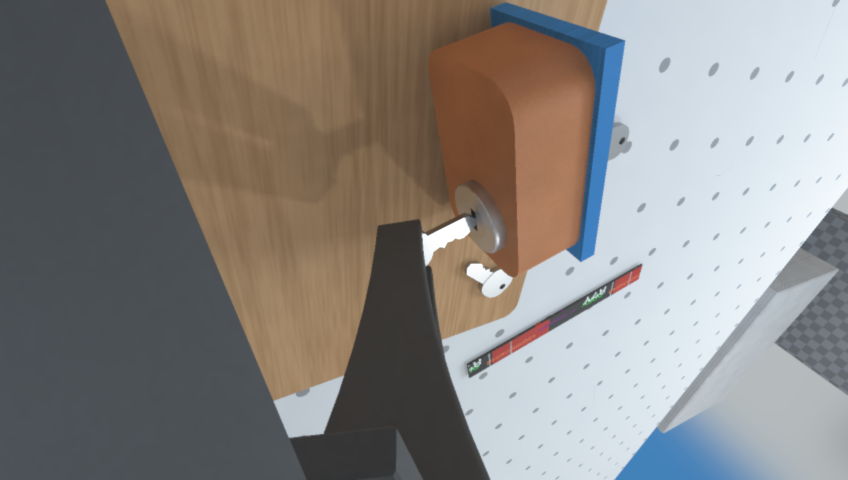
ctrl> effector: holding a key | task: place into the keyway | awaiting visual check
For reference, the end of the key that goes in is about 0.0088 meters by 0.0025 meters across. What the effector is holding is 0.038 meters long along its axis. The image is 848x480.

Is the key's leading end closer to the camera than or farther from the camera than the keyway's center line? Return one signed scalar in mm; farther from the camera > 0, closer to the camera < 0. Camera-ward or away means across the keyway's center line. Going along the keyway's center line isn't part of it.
-1

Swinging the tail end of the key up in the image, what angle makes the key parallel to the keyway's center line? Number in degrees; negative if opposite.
0

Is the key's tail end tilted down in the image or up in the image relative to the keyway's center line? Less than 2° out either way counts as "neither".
neither

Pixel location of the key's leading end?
(474, 219)

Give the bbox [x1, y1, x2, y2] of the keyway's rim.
[470, 207, 477, 231]

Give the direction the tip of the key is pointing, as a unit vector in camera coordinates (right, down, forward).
[0.87, -0.43, 0.23]

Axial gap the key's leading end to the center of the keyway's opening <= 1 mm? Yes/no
Yes

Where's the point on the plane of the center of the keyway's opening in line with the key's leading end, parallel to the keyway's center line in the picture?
(475, 219)

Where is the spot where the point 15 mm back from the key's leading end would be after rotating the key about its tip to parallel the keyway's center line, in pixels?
(439, 237)

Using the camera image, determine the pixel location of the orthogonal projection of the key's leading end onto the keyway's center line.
(473, 220)
